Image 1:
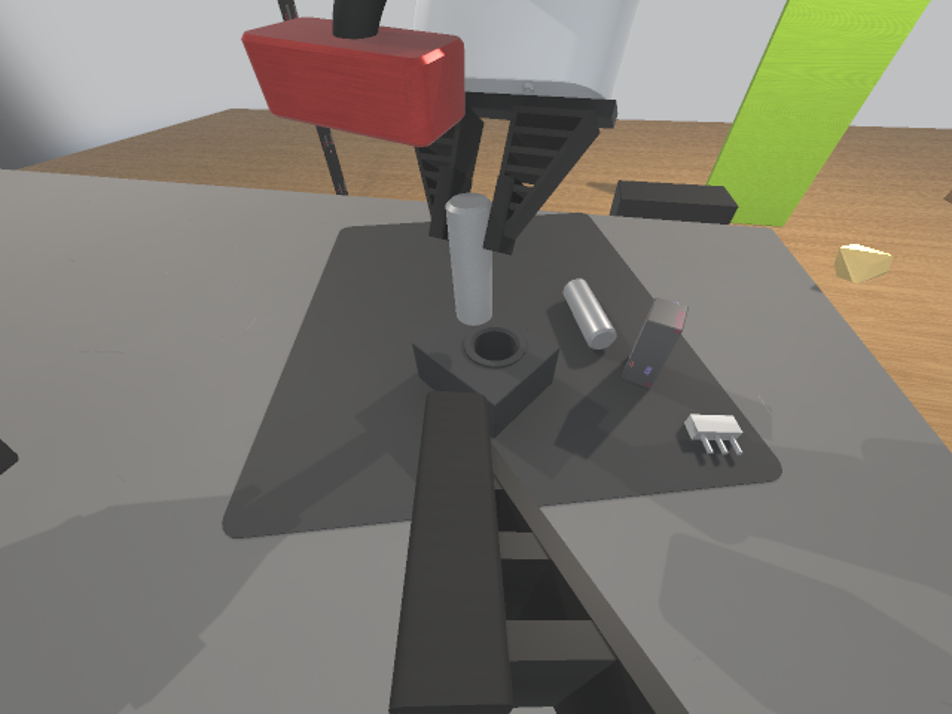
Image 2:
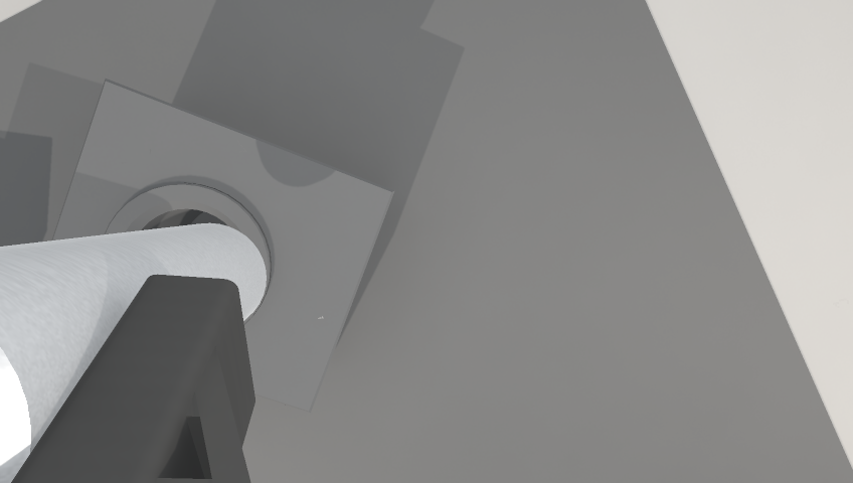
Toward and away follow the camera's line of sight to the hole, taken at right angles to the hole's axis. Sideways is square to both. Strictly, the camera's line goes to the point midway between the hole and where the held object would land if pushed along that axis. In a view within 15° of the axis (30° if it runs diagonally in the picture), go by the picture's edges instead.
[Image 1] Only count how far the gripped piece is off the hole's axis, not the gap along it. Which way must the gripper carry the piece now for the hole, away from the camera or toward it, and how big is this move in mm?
Toward the camera, 4.3 mm.
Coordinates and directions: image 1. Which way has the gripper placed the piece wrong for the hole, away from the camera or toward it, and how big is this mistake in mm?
Away from the camera, 4.3 mm.
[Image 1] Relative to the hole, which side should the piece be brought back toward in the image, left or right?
Right
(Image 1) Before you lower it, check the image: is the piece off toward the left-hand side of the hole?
Yes
